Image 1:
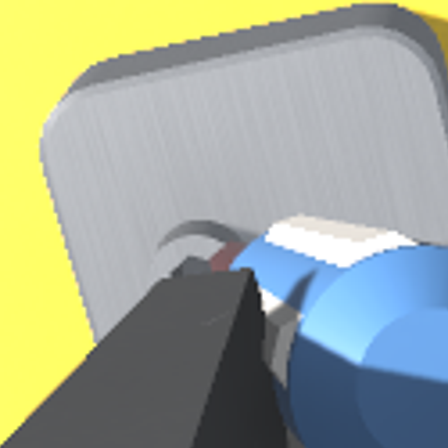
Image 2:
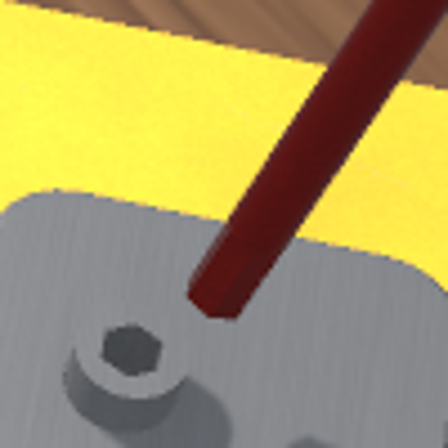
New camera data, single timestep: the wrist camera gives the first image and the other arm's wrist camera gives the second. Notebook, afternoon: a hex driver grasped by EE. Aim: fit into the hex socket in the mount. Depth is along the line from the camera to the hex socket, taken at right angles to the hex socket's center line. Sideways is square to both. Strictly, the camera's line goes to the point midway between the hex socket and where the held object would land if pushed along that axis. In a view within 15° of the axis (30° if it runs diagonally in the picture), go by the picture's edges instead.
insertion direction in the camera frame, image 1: [-0.07, -0.32, 0.94]
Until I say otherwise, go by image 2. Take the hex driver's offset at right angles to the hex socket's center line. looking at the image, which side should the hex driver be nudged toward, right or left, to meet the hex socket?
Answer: left
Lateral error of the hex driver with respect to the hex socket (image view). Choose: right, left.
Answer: Right
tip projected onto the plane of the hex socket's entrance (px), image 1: (241, 248)
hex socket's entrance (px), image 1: (196, 281)
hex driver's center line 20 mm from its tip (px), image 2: (307, 157)
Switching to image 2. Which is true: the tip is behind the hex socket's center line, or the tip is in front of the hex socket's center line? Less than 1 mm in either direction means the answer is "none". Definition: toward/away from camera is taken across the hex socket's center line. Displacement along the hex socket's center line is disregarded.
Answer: behind
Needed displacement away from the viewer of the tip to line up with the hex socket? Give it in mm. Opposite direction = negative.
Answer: -3.6
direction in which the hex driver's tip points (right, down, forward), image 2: [-0.29, 0.67, 0.68]
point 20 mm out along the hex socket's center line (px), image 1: (175, 338)
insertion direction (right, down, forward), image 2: [-0.02, 0.57, 0.82]
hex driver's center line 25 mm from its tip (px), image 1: (250, 276)
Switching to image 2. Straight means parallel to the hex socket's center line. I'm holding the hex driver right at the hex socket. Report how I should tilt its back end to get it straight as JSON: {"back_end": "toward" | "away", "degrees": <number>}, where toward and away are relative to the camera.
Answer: {"back_end": "toward", "degrees": 15}
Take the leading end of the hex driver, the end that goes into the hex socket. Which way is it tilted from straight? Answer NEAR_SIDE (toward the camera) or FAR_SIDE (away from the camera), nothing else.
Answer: NEAR_SIDE
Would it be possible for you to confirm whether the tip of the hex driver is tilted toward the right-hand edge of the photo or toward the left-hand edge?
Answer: It is tilted toward the left-hand edge.
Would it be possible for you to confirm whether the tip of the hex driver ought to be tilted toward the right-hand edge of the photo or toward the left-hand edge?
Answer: It ought to be tilted toward the right-hand edge.
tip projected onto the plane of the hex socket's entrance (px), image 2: (196, 341)
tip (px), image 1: (234, 267)
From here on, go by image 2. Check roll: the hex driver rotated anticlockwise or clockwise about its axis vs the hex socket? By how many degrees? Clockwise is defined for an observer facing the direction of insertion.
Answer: 5° clockwise
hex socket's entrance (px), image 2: (132, 350)
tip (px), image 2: (211, 301)
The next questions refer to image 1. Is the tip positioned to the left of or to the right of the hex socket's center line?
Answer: right
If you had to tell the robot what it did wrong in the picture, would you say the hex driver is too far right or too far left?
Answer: I'd say it's too far right.
